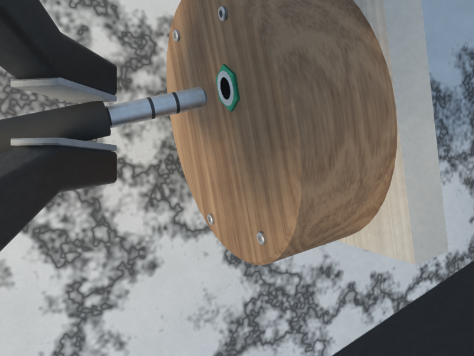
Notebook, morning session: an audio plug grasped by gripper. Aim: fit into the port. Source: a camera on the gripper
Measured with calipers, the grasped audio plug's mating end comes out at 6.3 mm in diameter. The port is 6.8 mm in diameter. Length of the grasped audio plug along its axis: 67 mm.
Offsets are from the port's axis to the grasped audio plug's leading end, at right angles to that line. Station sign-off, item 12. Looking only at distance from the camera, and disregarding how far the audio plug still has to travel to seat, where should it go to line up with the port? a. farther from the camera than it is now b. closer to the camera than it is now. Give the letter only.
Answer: b
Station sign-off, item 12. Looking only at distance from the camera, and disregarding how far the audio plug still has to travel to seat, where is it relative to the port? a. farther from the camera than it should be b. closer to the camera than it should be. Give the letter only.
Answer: a
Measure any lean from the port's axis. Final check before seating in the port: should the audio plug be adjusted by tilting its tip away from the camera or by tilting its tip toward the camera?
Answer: It should be adjusted by tilting its tip 3° away from the camera.
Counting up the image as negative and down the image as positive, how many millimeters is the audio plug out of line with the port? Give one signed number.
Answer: +1.3 mm
